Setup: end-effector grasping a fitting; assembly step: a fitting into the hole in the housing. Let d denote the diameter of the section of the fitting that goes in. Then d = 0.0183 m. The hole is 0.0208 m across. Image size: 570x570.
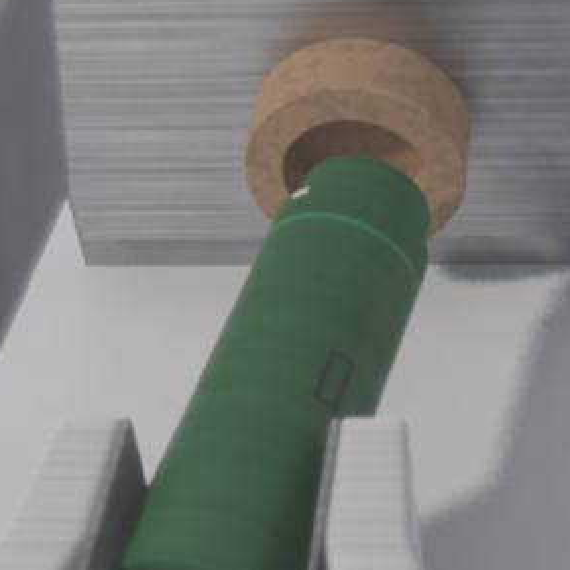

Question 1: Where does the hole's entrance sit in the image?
[354, 176]
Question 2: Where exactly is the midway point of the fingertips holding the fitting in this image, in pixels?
[243, 479]
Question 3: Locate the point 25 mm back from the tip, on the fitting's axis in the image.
[312, 338]
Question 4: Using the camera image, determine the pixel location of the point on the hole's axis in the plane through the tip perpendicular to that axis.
[344, 234]
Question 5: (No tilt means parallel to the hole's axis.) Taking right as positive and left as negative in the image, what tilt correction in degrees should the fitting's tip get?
-9.8°
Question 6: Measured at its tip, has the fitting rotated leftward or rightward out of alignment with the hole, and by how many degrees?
Rightward, 9.8°
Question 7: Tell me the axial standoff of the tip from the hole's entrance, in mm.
12.2
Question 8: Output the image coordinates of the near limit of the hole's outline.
[362, 120]
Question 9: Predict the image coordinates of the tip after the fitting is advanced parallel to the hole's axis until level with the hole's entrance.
[375, 146]
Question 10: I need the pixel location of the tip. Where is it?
[367, 204]
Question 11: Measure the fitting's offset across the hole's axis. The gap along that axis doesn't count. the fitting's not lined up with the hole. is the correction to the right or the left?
to the left
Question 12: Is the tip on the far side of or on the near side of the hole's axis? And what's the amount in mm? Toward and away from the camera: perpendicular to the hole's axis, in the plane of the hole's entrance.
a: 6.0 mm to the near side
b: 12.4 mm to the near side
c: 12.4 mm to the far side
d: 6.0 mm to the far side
a
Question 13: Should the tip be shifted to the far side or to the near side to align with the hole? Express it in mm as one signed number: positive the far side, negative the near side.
6.0
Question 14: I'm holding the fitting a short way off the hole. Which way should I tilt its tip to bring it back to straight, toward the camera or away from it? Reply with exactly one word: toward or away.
away
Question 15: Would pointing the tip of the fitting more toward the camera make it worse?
Yes
